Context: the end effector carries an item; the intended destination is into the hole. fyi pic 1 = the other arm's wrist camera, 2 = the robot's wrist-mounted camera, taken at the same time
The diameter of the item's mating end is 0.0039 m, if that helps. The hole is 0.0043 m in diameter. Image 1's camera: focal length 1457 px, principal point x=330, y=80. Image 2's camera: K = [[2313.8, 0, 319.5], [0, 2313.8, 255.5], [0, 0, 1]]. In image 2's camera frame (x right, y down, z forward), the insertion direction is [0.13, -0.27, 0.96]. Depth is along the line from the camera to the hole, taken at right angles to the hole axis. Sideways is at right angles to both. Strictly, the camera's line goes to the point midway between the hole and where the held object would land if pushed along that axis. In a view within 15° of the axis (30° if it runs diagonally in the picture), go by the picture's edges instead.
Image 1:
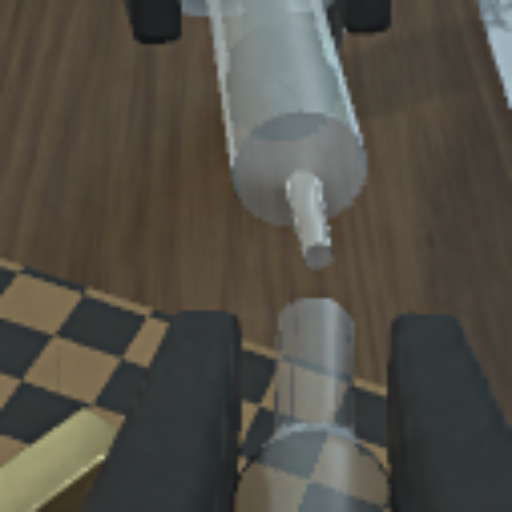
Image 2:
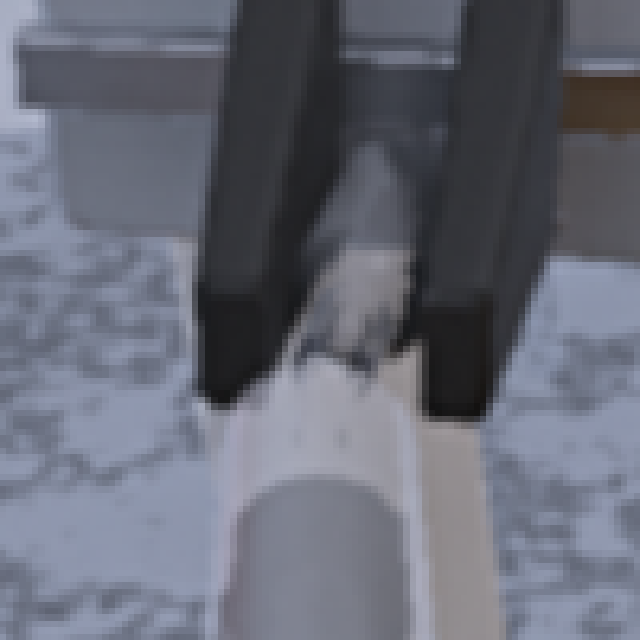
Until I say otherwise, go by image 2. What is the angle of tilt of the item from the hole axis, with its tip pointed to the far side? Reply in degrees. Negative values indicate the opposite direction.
-2
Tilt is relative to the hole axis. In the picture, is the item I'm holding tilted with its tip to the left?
Yes
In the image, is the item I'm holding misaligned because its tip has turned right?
No
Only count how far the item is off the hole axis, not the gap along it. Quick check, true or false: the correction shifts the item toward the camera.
False
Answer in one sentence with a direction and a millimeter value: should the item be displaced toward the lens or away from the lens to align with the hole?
It should be displaced 2.3 mm away from the lens.
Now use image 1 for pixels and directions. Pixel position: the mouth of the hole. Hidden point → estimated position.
x=314, y=325
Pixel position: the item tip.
x=318, y=256
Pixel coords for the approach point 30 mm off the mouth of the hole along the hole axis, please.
x=315, y=152
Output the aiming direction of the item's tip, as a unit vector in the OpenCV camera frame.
[0.13, 0.48, -0.87]
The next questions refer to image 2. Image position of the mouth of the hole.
x=333, y=369
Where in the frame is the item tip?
x=320, y=370
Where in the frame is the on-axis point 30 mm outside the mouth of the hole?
x=288, y=486
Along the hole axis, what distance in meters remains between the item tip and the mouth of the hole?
0.0080 m
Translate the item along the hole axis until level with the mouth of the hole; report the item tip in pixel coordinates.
x=331, y=343
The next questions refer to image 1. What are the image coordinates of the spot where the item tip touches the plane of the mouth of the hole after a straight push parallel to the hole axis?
x=317, y=307
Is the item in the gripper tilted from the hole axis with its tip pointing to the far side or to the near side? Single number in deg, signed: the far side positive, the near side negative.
-5
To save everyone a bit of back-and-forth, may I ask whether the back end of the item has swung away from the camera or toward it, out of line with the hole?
Away
